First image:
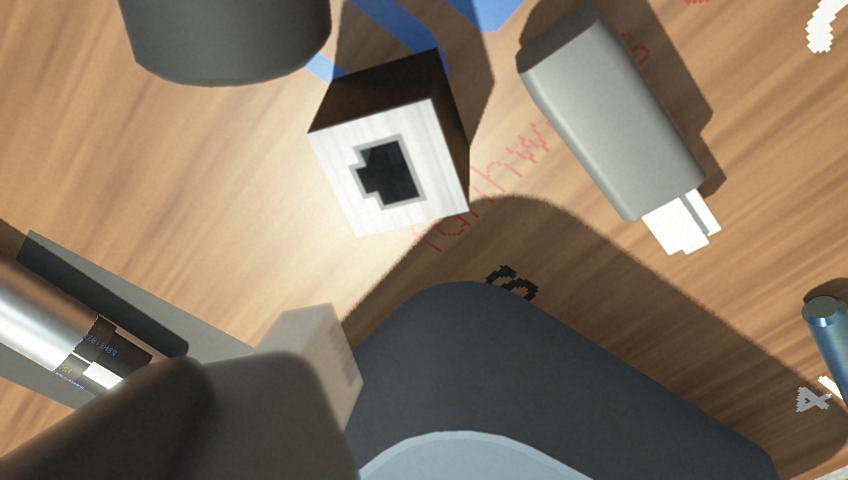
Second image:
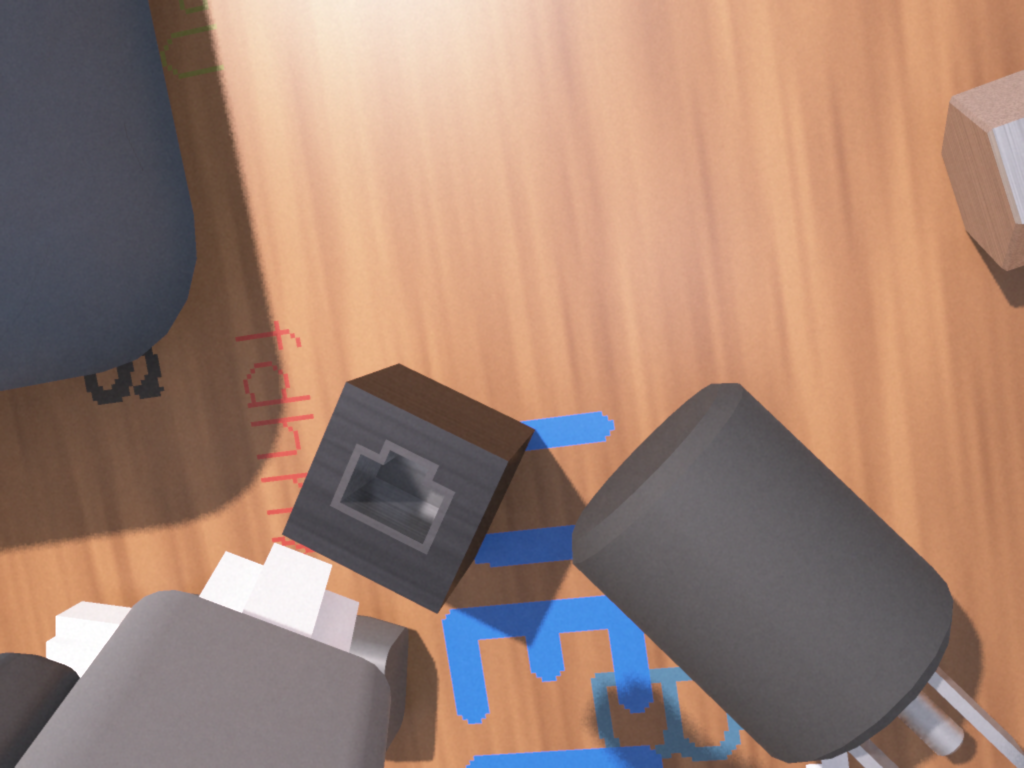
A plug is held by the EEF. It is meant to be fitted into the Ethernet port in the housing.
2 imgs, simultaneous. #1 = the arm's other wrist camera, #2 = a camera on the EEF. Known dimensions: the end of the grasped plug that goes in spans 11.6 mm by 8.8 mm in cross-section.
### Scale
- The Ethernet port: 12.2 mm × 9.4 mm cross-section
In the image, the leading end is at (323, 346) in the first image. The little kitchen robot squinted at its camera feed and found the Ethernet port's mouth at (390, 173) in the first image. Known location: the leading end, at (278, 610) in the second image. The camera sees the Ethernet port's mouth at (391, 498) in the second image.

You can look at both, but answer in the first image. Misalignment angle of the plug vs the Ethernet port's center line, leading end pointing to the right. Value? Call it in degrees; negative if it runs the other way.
9
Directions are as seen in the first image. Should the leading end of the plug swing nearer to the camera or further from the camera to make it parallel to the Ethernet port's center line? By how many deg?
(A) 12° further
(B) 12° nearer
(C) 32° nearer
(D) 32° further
B
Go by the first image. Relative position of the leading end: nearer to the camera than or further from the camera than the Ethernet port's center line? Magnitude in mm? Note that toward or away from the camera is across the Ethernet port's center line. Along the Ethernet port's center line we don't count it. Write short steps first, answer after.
The first image: leading end at (323, 346), Ethernet port at (390, 173)
The second image: leading end at (278, 610), Ethernet port at (391, 498)
Let g be the gap along the axis, d the offset away from the first image's camera, and s the offset to the right in the first image
s ≈ -3.7 mm
In the first image it looks 22.2 mm out along the axis: 0.53 g + 0.85 d + 0.03 s = 22.2
In the second image it looks 1.1 mm across the axis (down is positive): -0.99 d - 0.13 s = 1.1
Solving: g = 43.1 mm, d = -0.6 mm
Answer: Nearer, 0.6 mm
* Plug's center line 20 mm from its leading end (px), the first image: (257, 466)
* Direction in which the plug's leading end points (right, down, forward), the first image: [0.16, -0.40, 0.90]
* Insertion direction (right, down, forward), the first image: [0.07, -0.61, 0.79]
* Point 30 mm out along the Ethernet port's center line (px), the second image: (301, 573)
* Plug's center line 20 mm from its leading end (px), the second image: (223, 754)
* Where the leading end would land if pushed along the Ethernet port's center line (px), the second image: (417, 489)
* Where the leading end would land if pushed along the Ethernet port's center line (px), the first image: (371, 165)
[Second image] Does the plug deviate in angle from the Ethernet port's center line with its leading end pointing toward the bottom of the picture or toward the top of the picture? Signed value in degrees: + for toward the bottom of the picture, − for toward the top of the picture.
-5
